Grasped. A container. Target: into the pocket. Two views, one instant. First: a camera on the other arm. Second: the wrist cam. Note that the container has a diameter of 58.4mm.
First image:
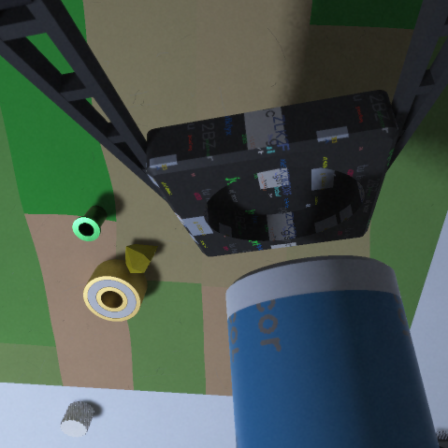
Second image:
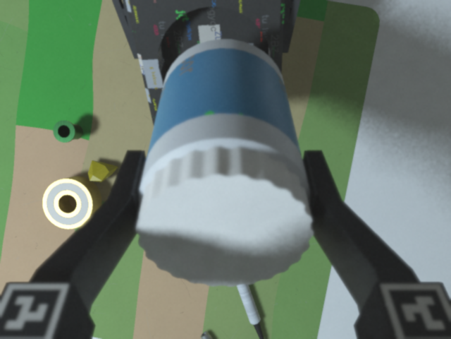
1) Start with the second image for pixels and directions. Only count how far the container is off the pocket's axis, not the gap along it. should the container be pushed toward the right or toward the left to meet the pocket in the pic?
toward the left

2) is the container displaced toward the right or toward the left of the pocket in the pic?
toward the right

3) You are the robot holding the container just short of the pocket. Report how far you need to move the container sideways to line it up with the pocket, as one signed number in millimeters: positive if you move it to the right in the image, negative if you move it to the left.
-5.3 mm

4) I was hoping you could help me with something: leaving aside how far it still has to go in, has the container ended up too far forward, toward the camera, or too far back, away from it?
back

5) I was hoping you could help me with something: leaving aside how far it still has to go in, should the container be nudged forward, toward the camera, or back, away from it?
forward
